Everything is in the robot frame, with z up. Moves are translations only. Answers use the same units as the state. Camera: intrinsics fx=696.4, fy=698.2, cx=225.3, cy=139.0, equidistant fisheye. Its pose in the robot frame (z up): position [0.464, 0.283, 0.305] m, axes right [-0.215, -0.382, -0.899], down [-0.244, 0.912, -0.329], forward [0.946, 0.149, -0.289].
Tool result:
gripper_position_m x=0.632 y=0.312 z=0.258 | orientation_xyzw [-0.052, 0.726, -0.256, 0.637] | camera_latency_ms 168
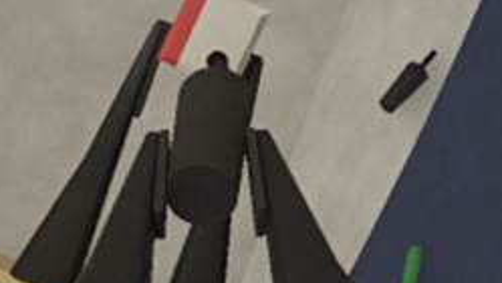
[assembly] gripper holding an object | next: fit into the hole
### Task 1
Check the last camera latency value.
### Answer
168 ms
